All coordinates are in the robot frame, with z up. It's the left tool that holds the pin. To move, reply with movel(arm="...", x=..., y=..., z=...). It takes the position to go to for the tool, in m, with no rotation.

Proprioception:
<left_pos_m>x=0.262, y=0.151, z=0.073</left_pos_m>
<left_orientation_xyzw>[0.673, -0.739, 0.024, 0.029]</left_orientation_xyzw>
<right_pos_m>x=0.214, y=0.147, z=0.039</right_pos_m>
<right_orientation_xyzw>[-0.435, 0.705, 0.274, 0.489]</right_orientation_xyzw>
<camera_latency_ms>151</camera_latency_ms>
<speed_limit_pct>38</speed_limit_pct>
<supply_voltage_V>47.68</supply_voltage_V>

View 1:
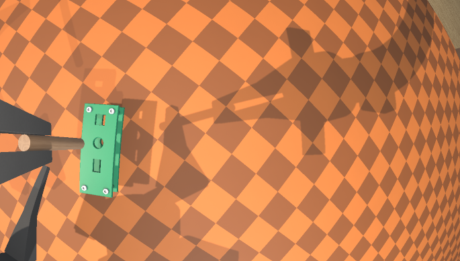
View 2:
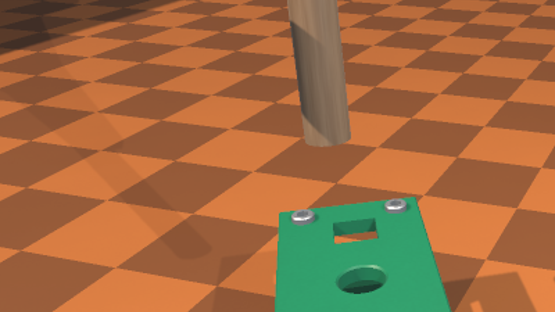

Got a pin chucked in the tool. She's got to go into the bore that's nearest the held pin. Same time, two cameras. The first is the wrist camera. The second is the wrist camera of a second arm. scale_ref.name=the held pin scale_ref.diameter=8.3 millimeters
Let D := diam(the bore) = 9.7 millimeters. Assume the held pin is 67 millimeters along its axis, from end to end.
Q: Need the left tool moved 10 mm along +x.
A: movel(arm="left", x=0.272, y=0.151, z=0.073)
